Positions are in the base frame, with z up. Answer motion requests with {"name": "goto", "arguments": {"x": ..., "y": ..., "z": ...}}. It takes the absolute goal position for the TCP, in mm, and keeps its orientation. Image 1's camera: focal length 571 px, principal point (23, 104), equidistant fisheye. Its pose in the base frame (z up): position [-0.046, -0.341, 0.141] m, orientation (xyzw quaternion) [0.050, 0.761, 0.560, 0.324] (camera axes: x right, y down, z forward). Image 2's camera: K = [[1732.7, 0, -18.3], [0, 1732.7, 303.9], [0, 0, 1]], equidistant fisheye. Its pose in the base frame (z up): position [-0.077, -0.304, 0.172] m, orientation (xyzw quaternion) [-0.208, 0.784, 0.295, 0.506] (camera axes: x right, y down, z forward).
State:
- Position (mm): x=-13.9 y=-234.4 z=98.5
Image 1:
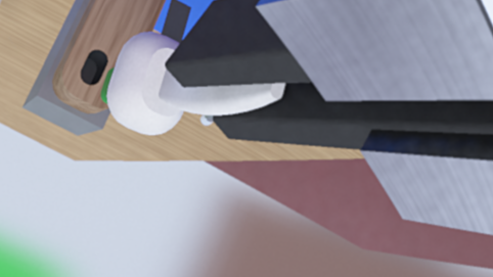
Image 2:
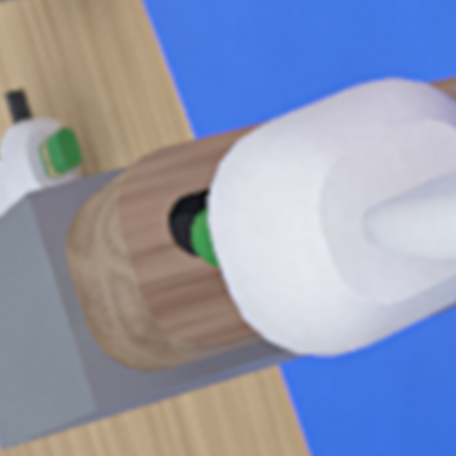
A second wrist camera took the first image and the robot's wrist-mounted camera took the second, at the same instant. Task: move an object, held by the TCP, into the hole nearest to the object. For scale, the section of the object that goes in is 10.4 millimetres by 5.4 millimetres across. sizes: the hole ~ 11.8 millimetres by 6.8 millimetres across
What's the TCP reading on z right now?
98.5 mm
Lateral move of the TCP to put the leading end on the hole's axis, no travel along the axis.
{"name": "goto", "arguments": {"x": -11.0, "y": -236.6, "z": 90.8}}
